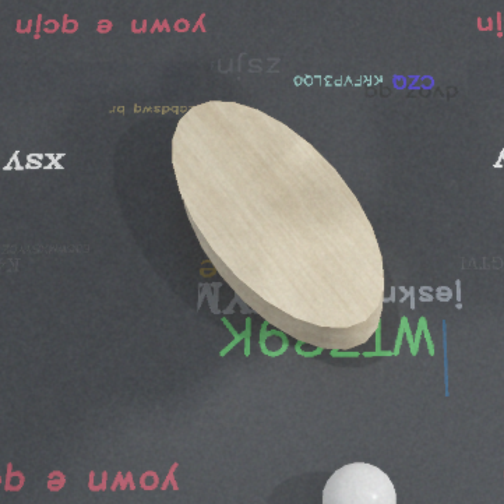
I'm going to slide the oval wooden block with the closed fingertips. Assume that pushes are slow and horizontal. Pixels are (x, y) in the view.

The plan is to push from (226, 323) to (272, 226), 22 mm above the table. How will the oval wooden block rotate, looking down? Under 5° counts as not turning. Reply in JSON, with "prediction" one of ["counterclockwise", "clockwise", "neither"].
{"prediction": "neither"}
